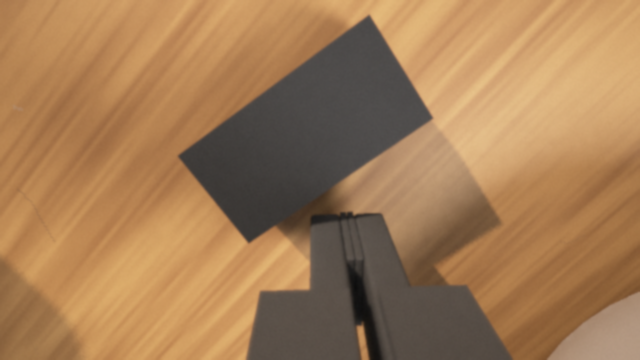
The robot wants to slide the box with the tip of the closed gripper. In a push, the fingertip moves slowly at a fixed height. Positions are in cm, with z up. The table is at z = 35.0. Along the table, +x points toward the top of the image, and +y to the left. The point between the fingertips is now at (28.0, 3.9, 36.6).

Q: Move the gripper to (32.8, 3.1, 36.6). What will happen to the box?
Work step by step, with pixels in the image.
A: The push goes from (346, 241) to (373, 102).
In the image, it goes mostly up.
The center of mass is at (305, 131).
The push's line passes right of the center of mass.
Pushing up, right of the center of mass, turns it counterclockwise.
Answer: It slides, and turns counterclockwise by about 30° (seen from above).

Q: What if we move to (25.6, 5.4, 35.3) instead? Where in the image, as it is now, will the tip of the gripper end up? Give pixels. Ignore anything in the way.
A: (305, 283)
